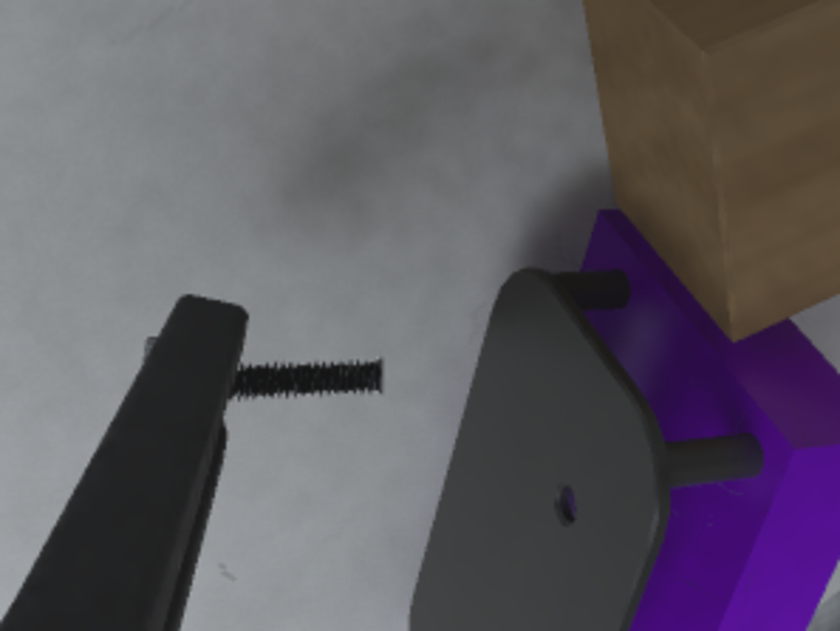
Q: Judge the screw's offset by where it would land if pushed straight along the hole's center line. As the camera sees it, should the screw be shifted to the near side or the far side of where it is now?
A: the far side
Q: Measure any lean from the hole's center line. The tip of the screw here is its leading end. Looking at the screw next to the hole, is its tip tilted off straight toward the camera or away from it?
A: Its tip is tilted off toward the camera.
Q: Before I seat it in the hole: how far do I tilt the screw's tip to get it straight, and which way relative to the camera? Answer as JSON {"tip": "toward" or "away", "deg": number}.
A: {"tip": "away", "deg": 21}
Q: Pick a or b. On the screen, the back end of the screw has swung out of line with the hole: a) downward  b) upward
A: b
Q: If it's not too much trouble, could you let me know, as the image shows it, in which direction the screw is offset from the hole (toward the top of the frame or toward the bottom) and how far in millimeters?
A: Toward the top of the frame, 15.8 mm
